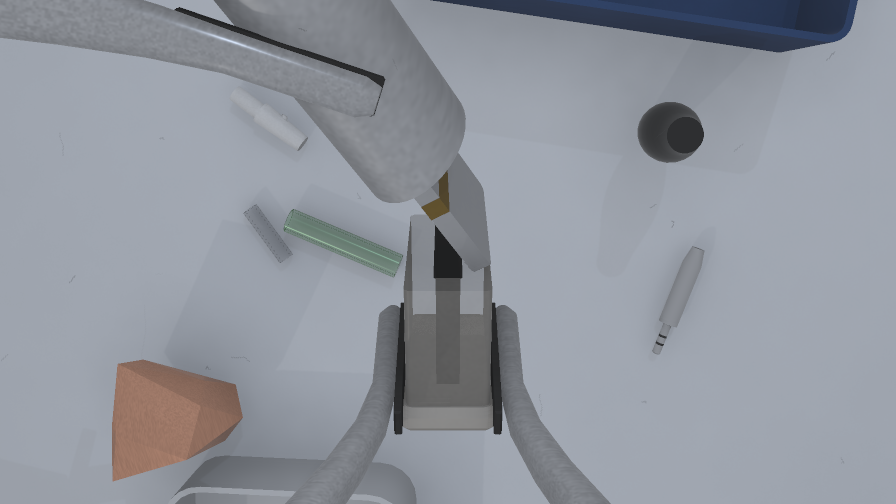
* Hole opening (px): (448, 249)
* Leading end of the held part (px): (479, 229)
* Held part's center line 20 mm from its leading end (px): (410, 138)
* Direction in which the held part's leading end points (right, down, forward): [0.51, 0.64, 0.57]
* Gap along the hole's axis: 3.4 mm
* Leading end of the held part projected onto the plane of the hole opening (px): (478, 249)
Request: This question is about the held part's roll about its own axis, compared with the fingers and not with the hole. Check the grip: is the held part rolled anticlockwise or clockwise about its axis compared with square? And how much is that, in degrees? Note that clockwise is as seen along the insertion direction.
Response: 4° clockwise
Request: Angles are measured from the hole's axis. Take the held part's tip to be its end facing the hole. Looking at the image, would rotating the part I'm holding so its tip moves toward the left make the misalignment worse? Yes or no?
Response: No
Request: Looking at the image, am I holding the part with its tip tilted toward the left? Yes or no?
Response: No
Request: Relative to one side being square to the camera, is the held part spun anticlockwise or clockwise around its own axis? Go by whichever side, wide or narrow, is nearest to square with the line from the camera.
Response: Clockwise
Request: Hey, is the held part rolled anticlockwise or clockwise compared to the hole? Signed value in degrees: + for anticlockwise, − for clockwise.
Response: -3
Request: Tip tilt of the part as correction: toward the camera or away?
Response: As correction, the tip should be tilted 18° toward the camera.
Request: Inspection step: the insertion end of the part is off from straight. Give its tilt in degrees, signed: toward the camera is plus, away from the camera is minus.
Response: -18°
